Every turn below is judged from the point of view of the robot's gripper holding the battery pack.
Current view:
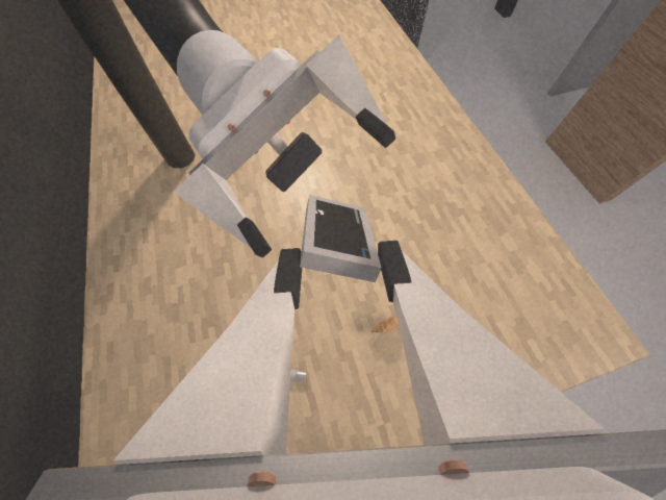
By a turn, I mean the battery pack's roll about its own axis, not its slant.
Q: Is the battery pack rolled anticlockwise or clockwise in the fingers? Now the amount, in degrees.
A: 19.8° clockwise
